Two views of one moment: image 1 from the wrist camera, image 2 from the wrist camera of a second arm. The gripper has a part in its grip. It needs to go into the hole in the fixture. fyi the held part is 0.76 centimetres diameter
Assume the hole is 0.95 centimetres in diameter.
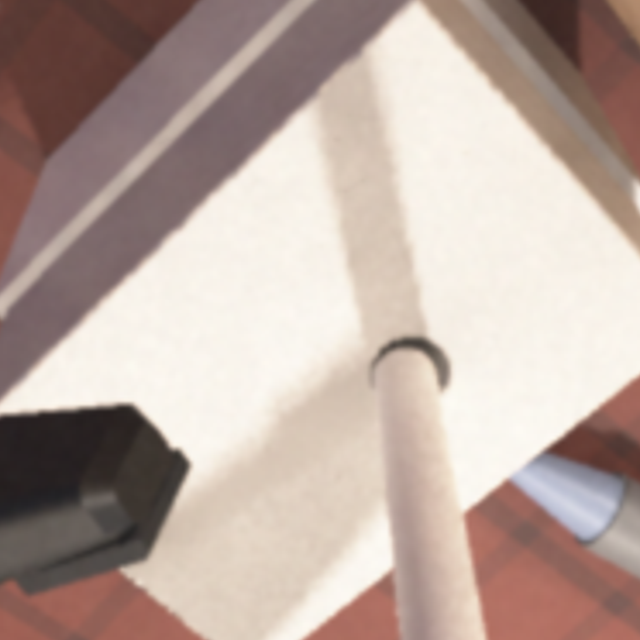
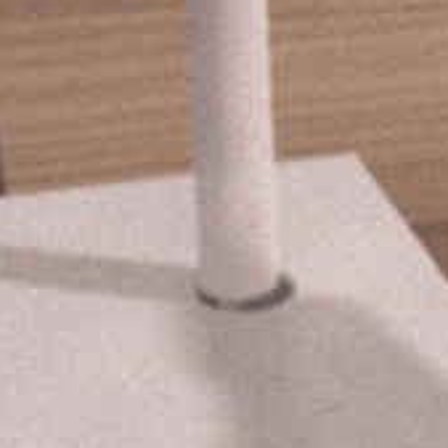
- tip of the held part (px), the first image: [404, 377]
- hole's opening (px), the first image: [411, 374]
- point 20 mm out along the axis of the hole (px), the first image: [424, 455]
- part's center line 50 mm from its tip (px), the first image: [440, 620]
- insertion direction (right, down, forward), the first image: [-0.01, -0.56, 0.83]
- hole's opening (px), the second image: [244, 287]
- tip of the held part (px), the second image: [238, 281]
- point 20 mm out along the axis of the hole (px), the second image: [235, 92]
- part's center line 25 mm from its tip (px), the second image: [227, 35]
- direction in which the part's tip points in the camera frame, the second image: [0.04, 0.98, 0.21]
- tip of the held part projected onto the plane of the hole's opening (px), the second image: [238, 291]
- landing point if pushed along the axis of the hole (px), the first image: [403, 373]
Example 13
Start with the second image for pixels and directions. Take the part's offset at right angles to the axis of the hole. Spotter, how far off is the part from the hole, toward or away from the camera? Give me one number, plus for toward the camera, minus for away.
+0.7 mm
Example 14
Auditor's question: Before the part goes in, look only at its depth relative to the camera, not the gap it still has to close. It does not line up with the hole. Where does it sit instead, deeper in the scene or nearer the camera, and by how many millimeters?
Nearer the camera, 0.7 mm
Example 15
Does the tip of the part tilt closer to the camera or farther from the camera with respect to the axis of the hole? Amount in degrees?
0°
